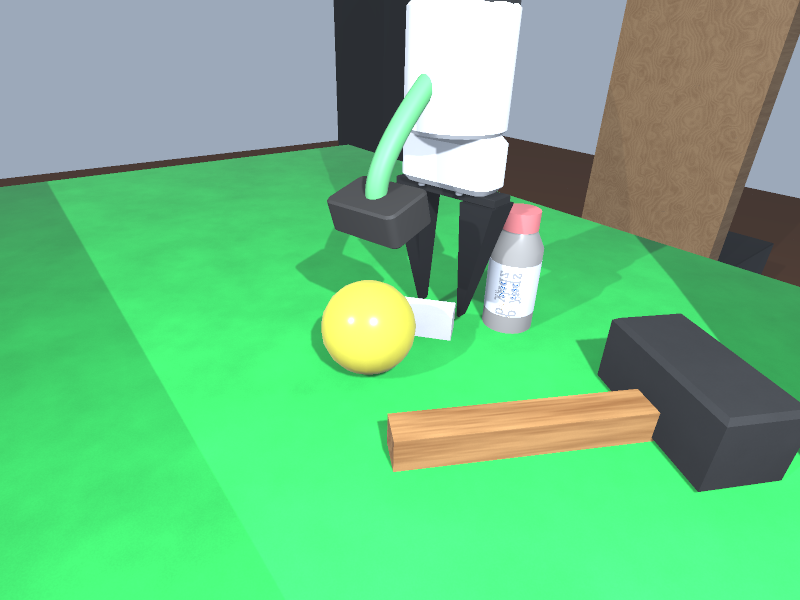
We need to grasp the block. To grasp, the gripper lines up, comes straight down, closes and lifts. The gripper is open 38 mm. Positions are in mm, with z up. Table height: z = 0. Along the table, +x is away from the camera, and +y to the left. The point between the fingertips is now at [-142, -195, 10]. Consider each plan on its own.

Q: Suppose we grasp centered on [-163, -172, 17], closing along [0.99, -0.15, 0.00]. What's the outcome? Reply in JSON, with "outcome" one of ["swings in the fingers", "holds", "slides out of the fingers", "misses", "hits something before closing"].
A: {"outcome": "holds"}

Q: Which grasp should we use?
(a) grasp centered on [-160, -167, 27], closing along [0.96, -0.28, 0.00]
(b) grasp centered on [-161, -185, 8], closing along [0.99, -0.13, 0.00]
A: (b)

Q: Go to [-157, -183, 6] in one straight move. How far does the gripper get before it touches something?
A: About 3 mm

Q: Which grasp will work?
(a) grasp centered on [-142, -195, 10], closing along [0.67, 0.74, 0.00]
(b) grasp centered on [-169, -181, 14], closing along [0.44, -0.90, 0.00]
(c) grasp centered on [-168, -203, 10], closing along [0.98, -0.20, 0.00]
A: (c)

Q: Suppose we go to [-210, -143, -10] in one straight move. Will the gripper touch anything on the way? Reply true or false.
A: true

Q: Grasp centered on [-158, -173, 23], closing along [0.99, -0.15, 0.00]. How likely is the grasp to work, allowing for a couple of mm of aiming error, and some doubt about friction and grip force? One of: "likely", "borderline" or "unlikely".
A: borderline

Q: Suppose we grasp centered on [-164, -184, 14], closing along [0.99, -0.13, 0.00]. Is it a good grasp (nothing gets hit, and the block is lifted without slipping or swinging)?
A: Yes.

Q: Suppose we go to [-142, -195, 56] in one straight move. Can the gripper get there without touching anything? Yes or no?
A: Yes

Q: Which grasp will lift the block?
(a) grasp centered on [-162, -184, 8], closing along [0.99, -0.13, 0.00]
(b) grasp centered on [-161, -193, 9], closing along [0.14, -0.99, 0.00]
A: (a)

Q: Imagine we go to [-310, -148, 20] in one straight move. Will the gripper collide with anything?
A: Yes

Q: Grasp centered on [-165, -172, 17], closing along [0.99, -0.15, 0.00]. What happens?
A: It's held firmly, and lifts cleanly.
